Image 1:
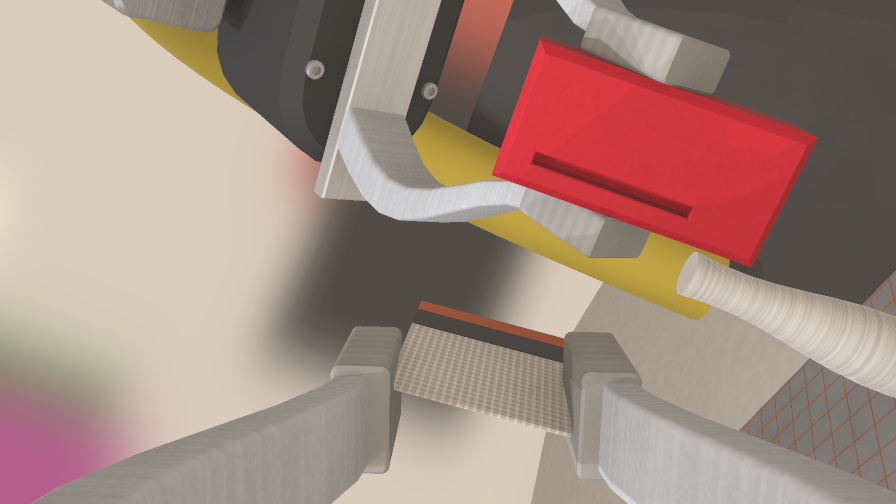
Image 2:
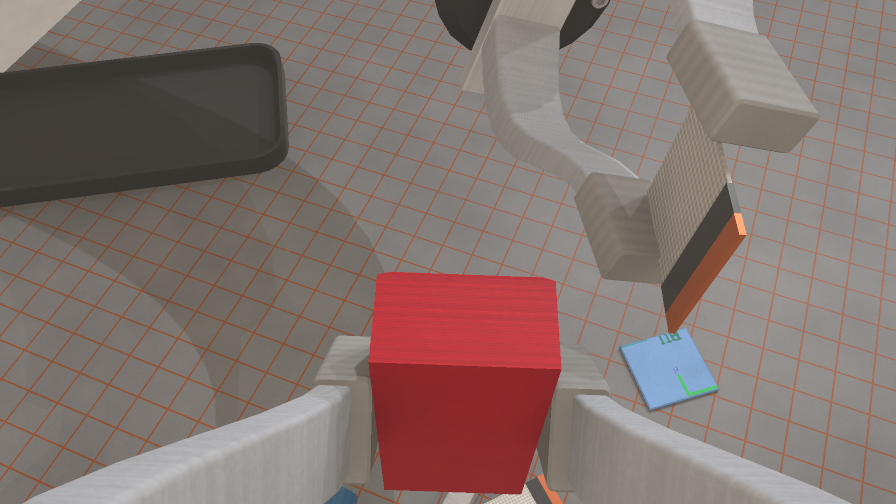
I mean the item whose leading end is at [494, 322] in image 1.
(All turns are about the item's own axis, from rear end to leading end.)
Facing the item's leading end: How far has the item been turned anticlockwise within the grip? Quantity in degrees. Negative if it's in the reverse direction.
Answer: 12

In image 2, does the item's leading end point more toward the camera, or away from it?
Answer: toward

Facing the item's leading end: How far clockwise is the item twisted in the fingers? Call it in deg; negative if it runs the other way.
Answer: -12

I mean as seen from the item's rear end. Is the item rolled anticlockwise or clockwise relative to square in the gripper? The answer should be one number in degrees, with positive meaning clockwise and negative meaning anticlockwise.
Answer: 12
